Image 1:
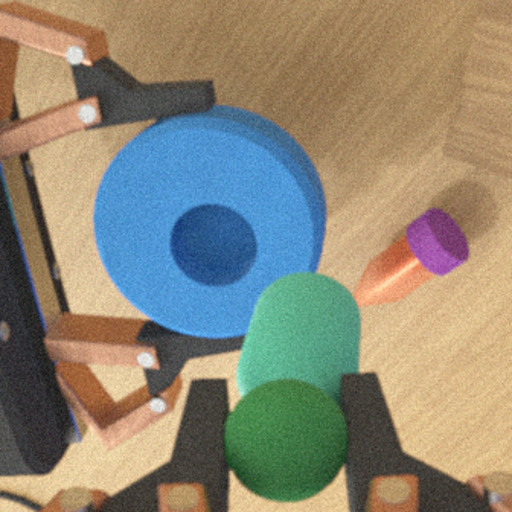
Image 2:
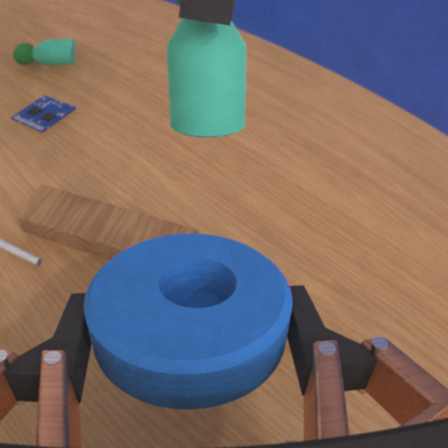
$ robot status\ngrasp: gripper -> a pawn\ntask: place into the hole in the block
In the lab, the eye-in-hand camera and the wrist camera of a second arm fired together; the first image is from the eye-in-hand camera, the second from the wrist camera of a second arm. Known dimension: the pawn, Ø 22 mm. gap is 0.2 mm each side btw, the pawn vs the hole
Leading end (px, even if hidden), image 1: (307, 320)
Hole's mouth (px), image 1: (213, 246)
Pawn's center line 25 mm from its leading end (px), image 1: (296, 383)
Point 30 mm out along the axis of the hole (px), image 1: (187, 296)
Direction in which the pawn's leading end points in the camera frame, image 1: [0.13, -0.40, 0.91]
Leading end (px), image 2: (207, 124)
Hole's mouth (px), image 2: (197, 281)
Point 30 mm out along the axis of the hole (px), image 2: (195, 187)
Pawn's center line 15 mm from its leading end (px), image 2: (206, 75)
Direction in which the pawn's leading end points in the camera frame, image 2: [0.03, 0.83, 0.56]
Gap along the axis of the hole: 37.4 mm
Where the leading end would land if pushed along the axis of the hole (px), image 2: (208, 231)
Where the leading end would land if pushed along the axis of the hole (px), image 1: (319, 252)
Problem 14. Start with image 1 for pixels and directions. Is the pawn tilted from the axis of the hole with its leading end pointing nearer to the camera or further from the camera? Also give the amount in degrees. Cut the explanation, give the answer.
0°
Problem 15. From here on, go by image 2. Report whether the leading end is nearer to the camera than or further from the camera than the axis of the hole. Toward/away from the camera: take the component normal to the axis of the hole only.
Further
